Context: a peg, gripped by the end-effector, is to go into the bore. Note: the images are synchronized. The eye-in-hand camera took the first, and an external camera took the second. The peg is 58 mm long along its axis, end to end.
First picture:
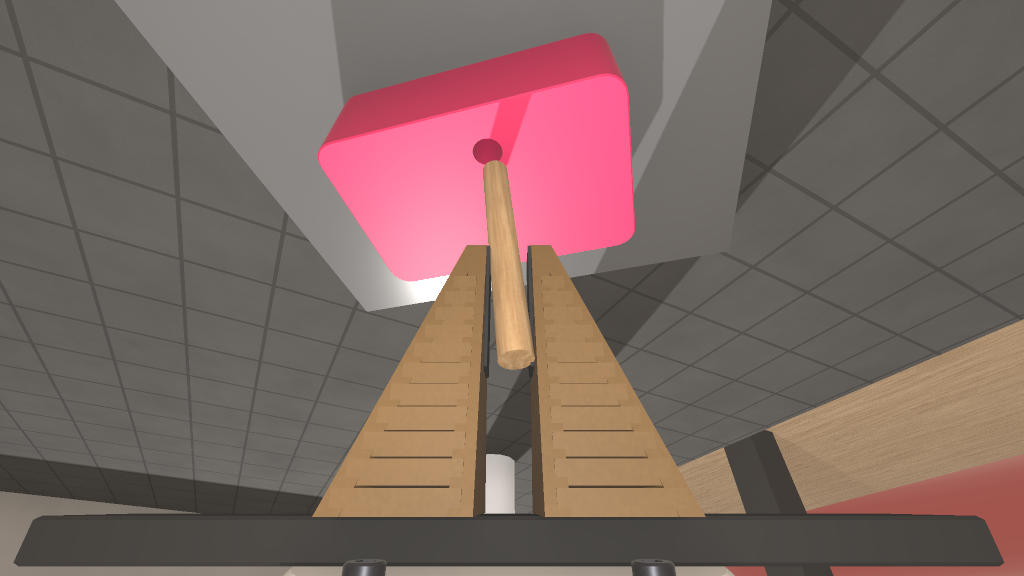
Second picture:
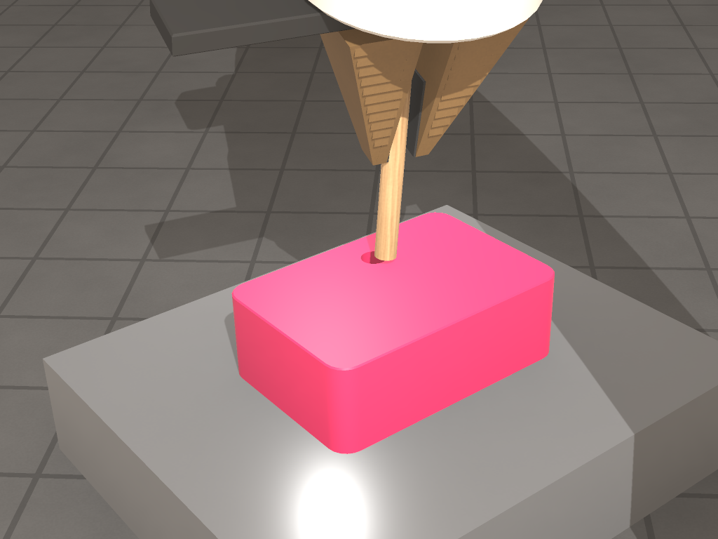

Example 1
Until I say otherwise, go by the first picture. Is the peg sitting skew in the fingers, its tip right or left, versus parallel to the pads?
Left
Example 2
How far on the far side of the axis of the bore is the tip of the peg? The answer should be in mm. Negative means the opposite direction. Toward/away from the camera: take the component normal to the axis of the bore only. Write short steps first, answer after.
The first picture: tip at [494, 171], bore at [487, 152]
The second picture: tip at [385, 255], bore at [373, 257]
Let g be the gap along the axis, d the offset away from the first picture's camera, and s the offset to the right in the first picture
s ≈ 2.2 mm
In the first picture it looks 4.7 mm out along the axis: 0.52 g + 0.86 d - 0.02 s = 4.7
In the second picture it looks 0.5 mm out along the axis: 0.88 g - 0.45 d + 0.16 s = 0.5
Solving: g = 2.3 mm, d = 4.1 mm
=> 4.1
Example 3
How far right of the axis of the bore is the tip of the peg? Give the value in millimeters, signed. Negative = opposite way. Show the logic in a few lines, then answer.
Tip at [494, 171], bore at [487, 152]
Gap along the axis ≈ 2.3 mm
Pushed straight in, it lands at [495, 166]
Its miss has a component of 8.2 px right
Scale that way ≈ 3.73 px/mm
Offset = 8.2 / 3.73 = 2.2 mm
=> 2.2
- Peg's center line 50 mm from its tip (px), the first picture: [512, 322]
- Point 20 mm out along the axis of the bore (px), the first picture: [484, 198]
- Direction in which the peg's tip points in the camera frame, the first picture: [-0.09, -0.74, 0.67]
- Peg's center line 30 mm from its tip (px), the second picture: [393, 162]
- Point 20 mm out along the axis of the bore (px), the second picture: [372, 197]
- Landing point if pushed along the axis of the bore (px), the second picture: [385, 262]
